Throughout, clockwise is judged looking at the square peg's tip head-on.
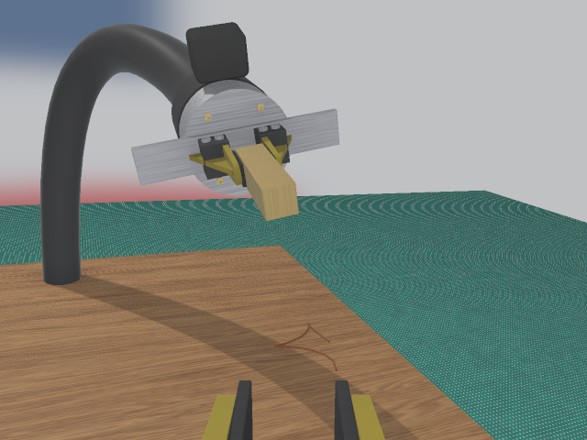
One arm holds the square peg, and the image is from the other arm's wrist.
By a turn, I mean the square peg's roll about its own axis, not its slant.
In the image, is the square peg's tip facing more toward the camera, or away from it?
Toward

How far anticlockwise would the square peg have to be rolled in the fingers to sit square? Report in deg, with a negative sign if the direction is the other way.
0
